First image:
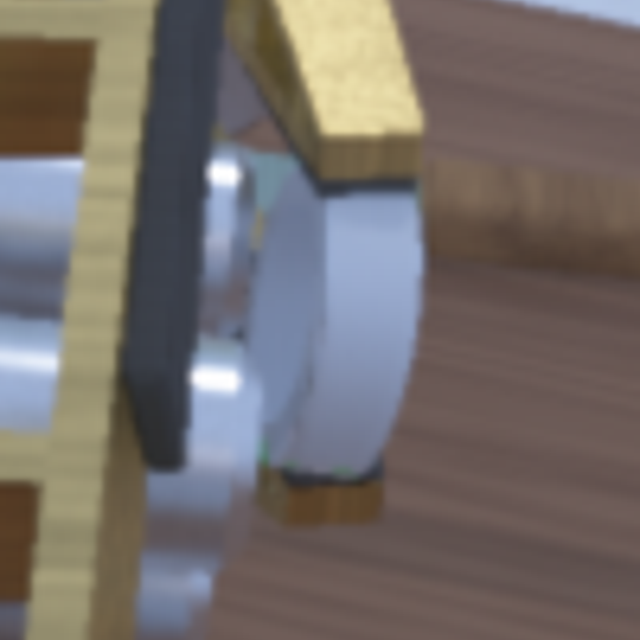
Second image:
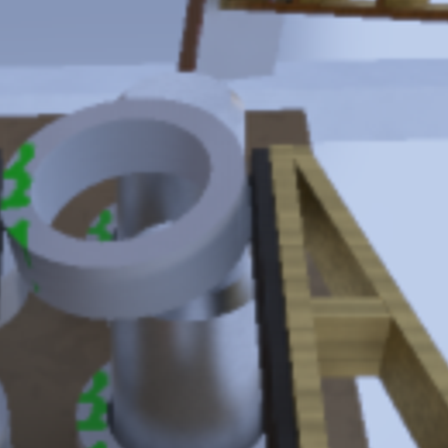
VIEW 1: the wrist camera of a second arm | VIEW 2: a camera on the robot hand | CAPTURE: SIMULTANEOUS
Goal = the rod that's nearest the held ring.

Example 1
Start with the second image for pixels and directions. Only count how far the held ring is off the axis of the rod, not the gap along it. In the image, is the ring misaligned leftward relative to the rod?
Yes

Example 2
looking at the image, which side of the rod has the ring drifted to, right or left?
left

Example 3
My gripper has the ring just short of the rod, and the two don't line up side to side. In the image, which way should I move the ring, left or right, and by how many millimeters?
Right, 5.1 mm

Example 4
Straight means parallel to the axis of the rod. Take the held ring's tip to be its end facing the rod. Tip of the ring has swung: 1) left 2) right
2

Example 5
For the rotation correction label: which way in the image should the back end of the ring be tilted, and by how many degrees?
Right, 8°

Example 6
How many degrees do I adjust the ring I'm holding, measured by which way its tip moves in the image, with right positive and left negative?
-8°

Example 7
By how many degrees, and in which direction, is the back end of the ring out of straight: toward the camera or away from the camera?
8°, toward the camera

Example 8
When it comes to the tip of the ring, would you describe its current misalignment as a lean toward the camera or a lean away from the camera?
Away

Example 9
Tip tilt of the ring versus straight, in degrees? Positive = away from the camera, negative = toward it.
+8°
